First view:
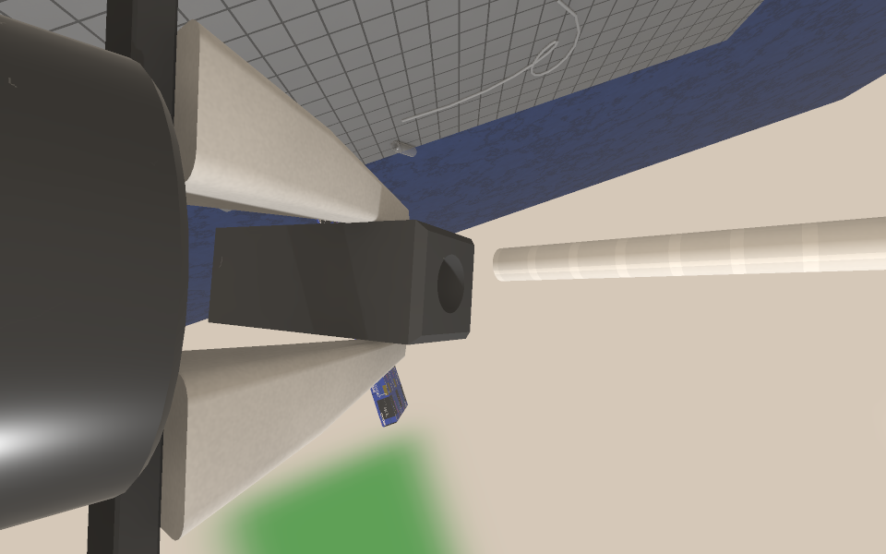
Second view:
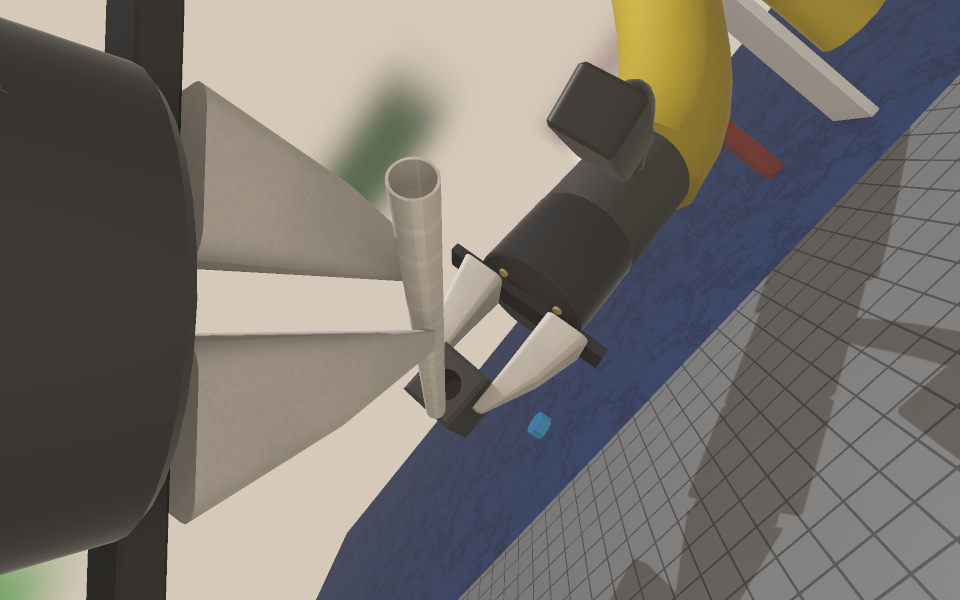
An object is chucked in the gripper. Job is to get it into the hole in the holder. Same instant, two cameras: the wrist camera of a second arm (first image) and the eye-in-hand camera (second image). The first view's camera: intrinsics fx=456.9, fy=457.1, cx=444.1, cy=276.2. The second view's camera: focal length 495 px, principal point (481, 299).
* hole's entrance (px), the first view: (451, 283)
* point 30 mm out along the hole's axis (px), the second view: (433, 372)
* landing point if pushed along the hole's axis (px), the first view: (471, 264)
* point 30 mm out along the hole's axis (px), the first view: (576, 288)

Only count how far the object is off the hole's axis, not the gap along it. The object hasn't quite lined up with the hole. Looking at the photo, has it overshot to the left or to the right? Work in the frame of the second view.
It has overshot to the left.
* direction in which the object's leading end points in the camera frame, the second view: [-0.06, 0.43, 0.90]

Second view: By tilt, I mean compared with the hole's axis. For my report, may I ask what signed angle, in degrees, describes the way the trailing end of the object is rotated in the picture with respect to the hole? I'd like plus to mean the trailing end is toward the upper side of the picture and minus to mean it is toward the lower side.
+7°

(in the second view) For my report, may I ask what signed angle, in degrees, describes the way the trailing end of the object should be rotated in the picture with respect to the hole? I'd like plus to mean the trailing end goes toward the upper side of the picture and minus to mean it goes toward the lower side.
-7°
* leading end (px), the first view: (501, 264)
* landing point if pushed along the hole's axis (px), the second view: (439, 411)
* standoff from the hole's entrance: 8.7 mm
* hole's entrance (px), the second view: (445, 384)
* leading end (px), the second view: (435, 408)
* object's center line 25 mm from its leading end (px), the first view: (597, 259)

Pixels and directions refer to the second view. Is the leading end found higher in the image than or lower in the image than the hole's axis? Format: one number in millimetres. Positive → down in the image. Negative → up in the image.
11.8

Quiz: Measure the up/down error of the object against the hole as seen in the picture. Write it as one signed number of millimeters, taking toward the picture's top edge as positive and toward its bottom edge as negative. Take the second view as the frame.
-11.8 mm
